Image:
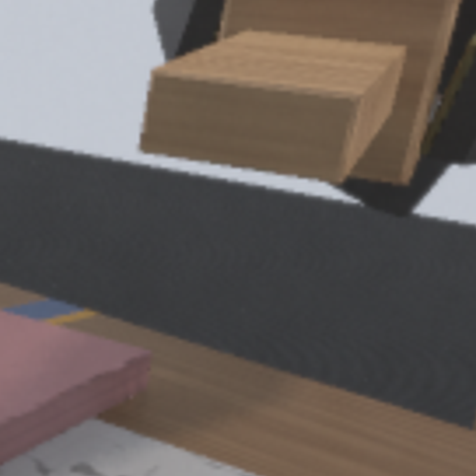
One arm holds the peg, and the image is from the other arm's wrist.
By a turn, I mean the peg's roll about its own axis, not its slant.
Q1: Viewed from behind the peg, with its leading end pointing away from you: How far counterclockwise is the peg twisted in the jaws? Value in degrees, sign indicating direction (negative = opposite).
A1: -10
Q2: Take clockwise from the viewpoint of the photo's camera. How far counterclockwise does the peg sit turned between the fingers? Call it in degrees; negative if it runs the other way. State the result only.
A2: +10
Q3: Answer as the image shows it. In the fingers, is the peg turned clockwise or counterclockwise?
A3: Counterclockwise
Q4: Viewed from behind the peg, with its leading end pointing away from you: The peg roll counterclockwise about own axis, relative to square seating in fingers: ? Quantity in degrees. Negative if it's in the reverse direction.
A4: -10
